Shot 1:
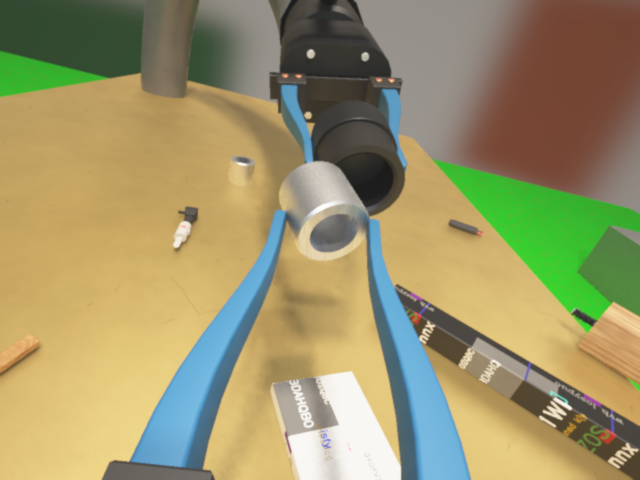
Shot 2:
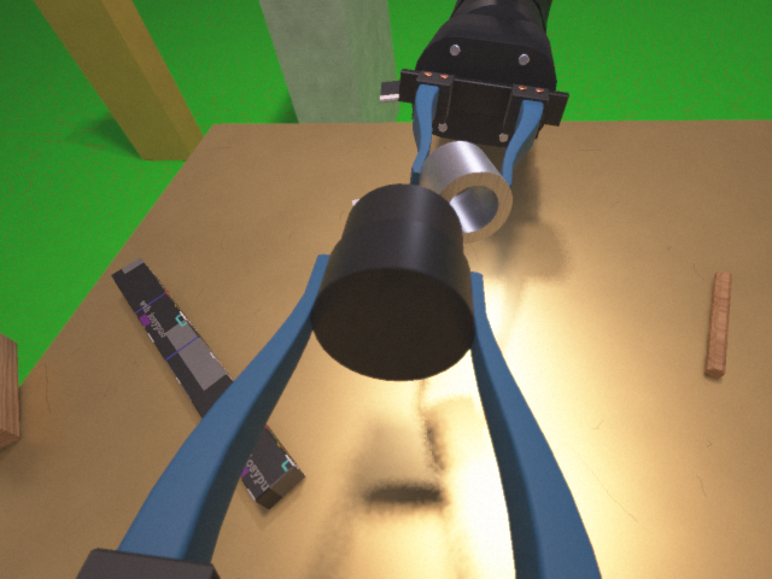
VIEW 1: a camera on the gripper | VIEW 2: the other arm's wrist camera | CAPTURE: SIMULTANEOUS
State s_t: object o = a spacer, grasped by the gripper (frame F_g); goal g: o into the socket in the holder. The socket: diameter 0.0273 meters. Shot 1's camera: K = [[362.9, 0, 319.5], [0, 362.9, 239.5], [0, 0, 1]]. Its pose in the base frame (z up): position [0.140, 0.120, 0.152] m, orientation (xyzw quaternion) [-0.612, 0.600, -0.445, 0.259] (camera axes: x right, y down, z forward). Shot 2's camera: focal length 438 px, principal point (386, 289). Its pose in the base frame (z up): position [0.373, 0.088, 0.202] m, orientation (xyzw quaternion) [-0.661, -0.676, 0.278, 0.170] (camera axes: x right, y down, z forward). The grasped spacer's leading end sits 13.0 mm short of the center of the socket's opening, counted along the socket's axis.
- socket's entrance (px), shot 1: (361, 184)
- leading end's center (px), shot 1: (313, 192)
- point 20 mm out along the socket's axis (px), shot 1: (369, 214)
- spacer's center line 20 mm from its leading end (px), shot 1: (330, 226)
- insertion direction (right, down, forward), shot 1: [-0.06, -0.67, 0.74]
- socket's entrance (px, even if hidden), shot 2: (403, 237)
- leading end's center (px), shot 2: (472, 209)
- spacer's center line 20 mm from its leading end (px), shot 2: (456, 180)
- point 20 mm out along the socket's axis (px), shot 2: (407, 204)
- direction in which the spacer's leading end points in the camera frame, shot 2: [0.15, 0.65, -0.75]
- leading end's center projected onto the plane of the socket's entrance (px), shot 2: (475, 232)
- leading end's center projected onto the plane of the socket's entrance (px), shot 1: (311, 173)
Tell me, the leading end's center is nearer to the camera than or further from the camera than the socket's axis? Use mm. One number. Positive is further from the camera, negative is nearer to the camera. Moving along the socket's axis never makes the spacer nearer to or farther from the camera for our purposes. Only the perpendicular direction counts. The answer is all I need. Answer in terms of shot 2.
-1.8
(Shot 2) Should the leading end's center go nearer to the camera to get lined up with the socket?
no
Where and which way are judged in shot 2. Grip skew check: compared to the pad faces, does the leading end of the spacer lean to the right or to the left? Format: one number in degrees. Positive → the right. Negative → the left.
+22
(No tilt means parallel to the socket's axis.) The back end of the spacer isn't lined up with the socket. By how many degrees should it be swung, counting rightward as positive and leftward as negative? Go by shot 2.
+14°
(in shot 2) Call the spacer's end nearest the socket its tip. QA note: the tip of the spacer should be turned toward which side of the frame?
Left
